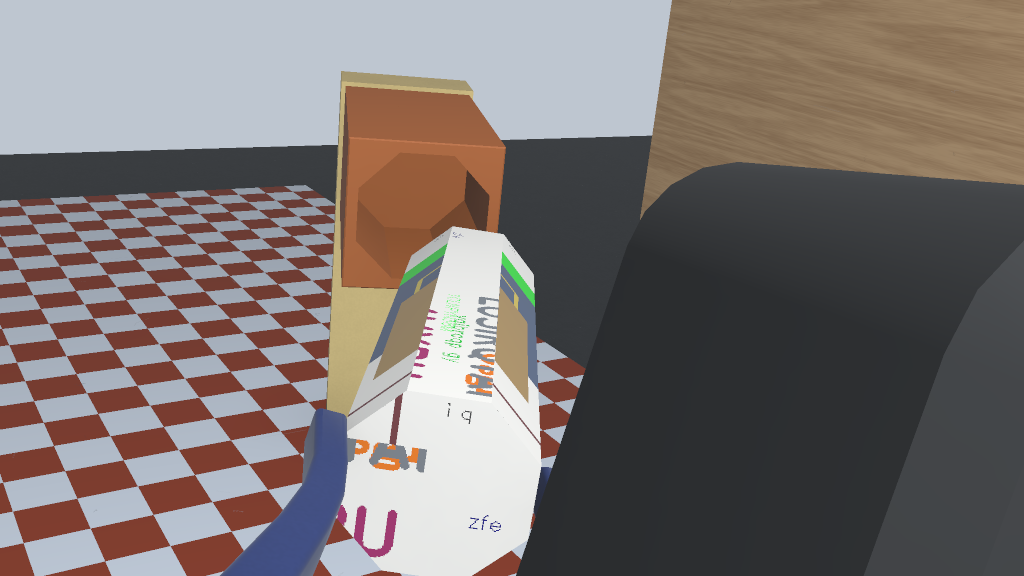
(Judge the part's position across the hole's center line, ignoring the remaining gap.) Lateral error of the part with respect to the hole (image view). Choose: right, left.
Right

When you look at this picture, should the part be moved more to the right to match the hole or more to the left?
left

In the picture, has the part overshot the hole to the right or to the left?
It has overshot to the right.

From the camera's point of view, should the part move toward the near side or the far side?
Toward the near side.

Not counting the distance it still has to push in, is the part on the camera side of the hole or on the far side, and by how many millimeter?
On the far side, 22.8 mm.

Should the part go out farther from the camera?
No

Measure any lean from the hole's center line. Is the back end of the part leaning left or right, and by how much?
Left, 8°

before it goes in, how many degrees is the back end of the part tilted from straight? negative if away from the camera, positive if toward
+6°

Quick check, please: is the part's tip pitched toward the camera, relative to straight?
No
